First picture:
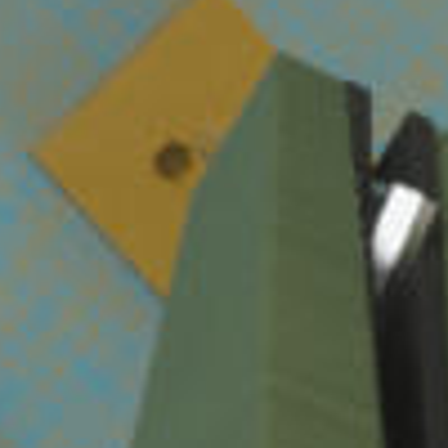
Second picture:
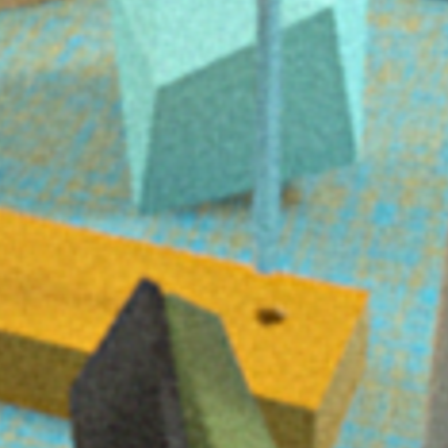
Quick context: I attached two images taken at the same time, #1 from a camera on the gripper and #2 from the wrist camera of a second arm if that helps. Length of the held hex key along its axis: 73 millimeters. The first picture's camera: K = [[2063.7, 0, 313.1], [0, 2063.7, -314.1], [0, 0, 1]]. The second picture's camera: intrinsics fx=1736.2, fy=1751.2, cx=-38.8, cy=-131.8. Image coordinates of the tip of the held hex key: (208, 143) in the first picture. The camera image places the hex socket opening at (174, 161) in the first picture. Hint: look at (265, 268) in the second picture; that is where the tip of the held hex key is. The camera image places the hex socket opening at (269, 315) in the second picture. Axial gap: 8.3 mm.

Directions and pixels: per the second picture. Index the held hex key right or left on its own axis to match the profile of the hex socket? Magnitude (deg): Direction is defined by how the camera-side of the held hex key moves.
Can't tell exactly from this view: probably between 39 deg left and 7 deg left. I'd look again from closer, or from another side.
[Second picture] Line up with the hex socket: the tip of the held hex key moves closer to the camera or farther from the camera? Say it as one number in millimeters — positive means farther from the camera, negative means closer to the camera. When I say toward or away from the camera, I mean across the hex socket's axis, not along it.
2.6
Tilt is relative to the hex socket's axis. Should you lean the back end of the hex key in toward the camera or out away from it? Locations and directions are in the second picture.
toward
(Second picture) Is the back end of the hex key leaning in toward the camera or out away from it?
away
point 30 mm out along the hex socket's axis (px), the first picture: (236, 172)
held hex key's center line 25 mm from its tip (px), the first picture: (259, 163)
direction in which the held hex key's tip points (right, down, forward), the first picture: [-0.22, 0.15, 0.96]
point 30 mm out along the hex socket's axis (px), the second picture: (273, 99)
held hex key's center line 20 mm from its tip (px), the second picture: (267, 118)
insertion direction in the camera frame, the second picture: [0.05, 0.93, 0.35]
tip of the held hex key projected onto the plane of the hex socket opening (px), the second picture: (264, 327)
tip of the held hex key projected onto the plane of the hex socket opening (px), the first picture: (192, 141)
